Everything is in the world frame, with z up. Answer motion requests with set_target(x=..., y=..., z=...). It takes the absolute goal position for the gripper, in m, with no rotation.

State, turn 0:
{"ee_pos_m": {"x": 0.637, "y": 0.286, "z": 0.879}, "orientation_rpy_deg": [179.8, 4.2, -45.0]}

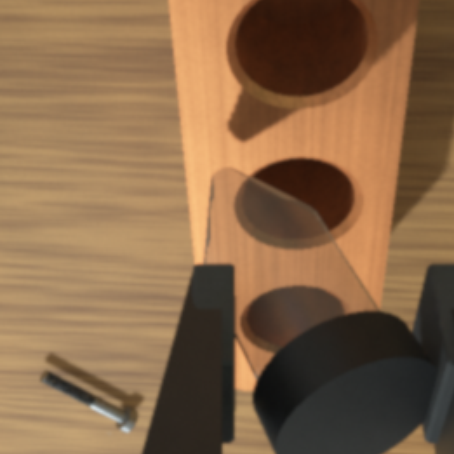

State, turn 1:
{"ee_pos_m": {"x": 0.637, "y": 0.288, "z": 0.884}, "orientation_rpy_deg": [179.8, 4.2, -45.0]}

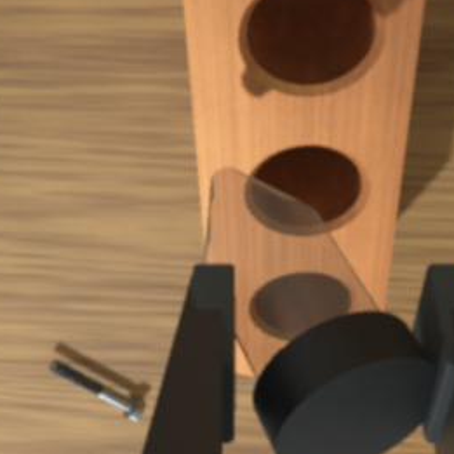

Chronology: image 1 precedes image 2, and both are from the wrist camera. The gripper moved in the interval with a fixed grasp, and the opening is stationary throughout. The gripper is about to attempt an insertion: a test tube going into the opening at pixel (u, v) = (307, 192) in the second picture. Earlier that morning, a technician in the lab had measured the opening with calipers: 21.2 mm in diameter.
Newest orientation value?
[179.8, 4.2, -45.0]
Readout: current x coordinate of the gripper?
0.637 m
